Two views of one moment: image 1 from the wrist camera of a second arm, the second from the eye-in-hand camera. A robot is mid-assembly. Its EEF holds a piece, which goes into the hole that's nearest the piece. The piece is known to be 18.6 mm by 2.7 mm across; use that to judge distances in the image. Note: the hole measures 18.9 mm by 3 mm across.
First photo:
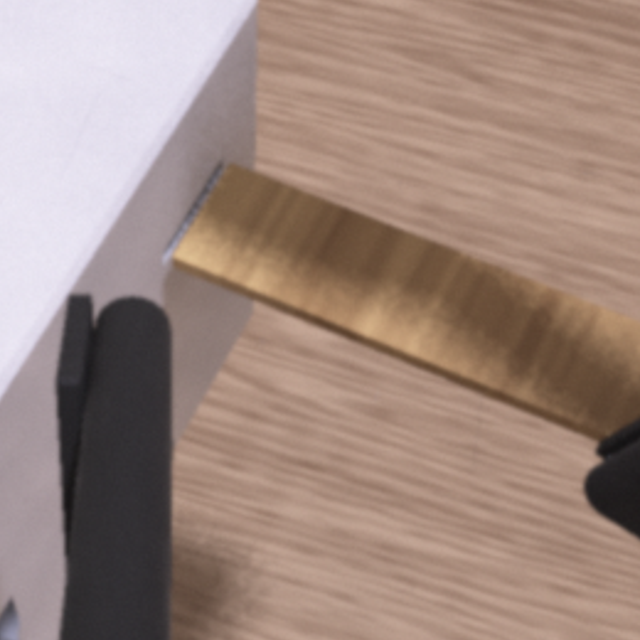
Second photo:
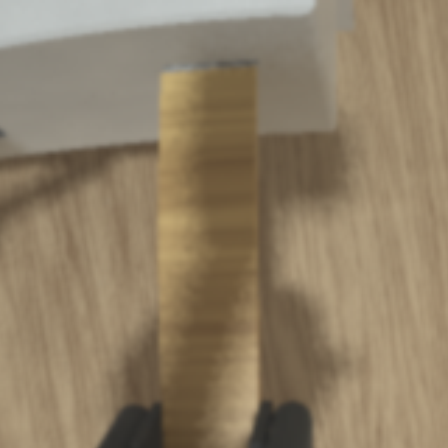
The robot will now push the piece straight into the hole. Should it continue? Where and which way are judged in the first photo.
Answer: Yes. It's lined up and straight, so guide it straight in.
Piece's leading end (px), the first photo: (201, 213)
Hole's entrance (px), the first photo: (193, 210)
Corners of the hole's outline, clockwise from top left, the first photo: (222, 156), (223, 169), (164, 264), (163, 252)
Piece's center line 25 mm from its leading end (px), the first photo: (358, 276)
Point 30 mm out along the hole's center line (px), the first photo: (383, 286)
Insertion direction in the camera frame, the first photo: [-0.89, -0.39, 0.24]
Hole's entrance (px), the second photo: (210, 65)
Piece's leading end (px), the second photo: (209, 71)
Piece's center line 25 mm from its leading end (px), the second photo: (207, 194)
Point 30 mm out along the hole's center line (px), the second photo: (208, 213)
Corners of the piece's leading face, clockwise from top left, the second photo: (160, 73), (256, 65), (258, 70), (164, 77)
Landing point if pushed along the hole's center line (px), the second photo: (209, 65)
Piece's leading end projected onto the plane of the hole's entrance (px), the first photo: (193, 210)
